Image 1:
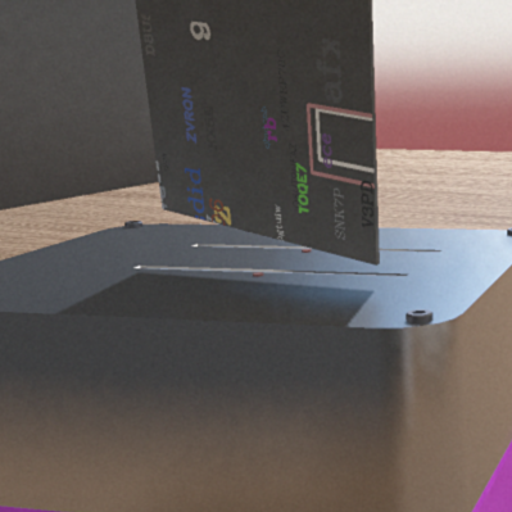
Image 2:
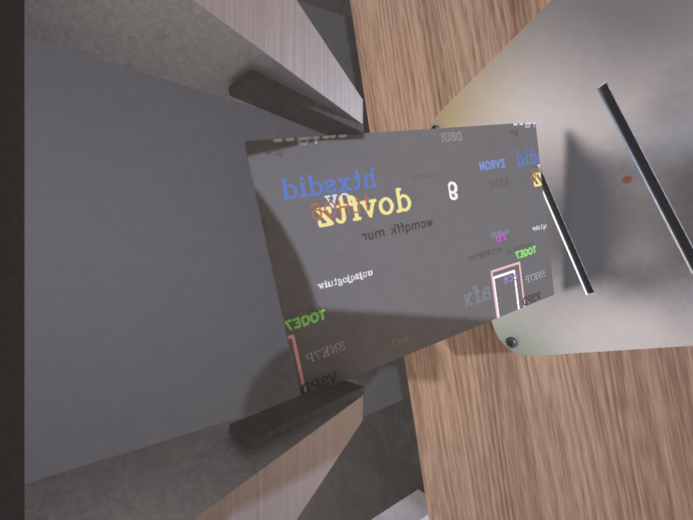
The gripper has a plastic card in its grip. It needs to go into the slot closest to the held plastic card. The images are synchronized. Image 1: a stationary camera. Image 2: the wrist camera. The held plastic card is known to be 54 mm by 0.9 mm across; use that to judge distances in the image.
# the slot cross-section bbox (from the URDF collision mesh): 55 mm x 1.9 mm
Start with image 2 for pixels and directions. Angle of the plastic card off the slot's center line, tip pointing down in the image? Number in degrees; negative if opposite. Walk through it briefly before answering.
Tip at (544,211)
50 mm back along its center line: (415,242)
If it were straight, that would be at (429,215)
The difference has a component of 26.9 px down in the image
At about 4.17 px/mm, that's 26.9 / 4.17 = 6.5 mm
Its back end leans asin(6.5 / 50) = 7° that way, so its tip points up in the image
So: -7

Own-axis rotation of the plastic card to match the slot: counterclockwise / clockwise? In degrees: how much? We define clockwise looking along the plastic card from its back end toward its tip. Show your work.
Across its tip, its midline runs from (535,127) to (552,290)
Matched to the slot, that would run from (510,140) to (581,288)
So it's rolled about 19° clockwise
So: counterclockwise, 19°

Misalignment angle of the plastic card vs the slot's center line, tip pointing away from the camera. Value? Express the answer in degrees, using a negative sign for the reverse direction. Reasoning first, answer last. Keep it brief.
If it were straight, the plastic card would be seen about 27° from end-on
It's seen about 34° from end-on
Its back end leans 34 - 27 = 7° away from the camera, so its tip points toward the camera
So: -7
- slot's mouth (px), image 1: (267,271)
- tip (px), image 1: (263,235)
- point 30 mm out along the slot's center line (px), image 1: (253,107)
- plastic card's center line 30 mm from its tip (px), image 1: (250,71)
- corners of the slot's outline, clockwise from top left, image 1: (137,268), (142,266), (404,274), (401,276)
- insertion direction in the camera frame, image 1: [0.02, 0.95, 0.31]
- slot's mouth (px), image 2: (555,211)
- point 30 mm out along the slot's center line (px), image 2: (499,213)
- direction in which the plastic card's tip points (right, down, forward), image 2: [0.89, -0.22, 0.39]
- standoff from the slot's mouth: 6.7 mm
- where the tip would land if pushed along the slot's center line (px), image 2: (555,210)
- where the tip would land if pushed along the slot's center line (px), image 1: (266,270)

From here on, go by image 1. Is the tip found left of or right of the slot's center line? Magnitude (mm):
left, 0.1 mm

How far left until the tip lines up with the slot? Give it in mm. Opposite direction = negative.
-0.1
